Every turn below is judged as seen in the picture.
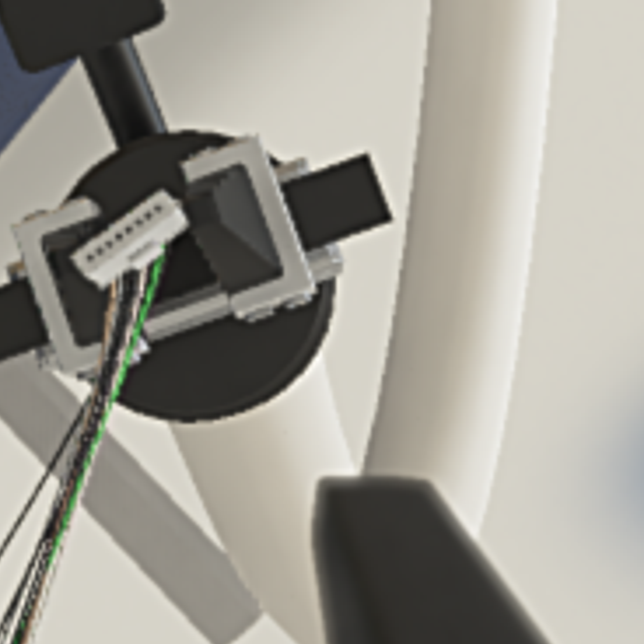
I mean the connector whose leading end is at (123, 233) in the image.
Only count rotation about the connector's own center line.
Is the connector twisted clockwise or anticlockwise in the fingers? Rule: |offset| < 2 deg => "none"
Anticlockwise
